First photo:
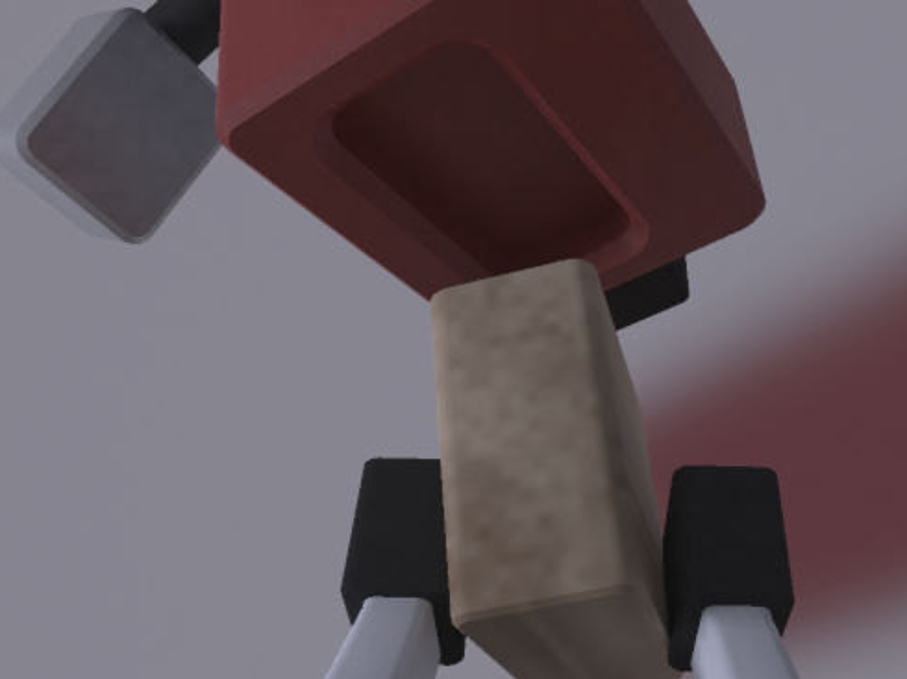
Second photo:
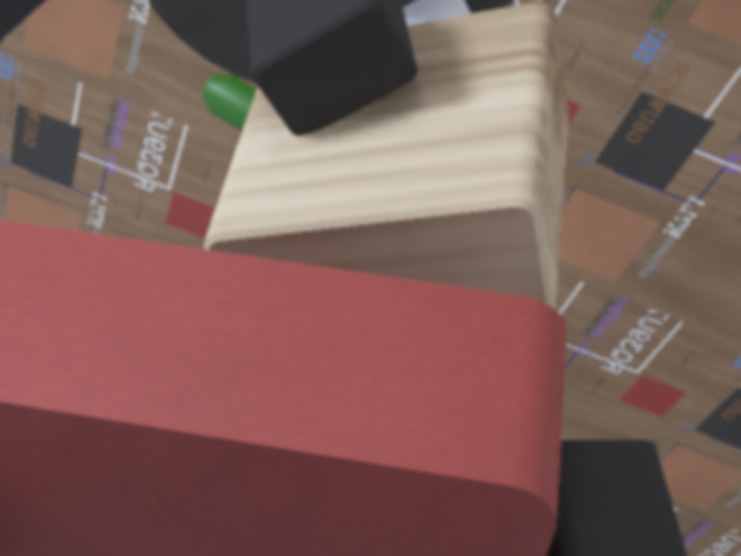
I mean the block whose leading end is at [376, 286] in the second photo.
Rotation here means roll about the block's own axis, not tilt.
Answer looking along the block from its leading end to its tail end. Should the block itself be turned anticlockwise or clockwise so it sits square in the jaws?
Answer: anticlockwise

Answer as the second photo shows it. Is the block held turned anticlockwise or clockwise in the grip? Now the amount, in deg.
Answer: clockwise, 13°
